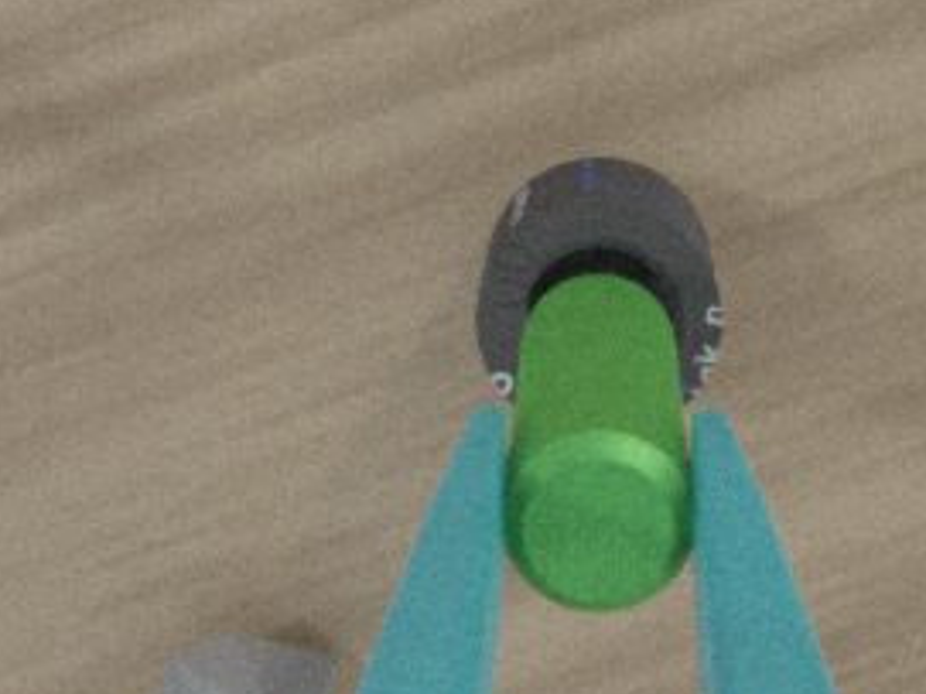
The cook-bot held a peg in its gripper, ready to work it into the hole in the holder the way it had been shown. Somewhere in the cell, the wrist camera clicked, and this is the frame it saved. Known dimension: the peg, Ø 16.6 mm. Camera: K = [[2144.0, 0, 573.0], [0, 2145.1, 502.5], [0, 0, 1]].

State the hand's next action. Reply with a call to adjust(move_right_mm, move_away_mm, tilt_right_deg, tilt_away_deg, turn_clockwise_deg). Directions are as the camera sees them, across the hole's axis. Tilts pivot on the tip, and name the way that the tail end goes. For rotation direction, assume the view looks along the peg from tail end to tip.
adjust(0.0, 0.1, 0, 0, 0)
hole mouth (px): (598, 322)
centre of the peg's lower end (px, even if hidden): (598, 344)
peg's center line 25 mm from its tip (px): (598, 415)
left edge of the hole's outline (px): (523, 322)
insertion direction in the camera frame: [0.01, -0.35, 0.94]
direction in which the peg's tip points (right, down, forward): [0.01, -0.35, 0.94]
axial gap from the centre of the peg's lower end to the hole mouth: 8.9 mm
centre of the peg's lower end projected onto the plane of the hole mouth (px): (598, 322)
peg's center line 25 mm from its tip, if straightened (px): (597, 415)
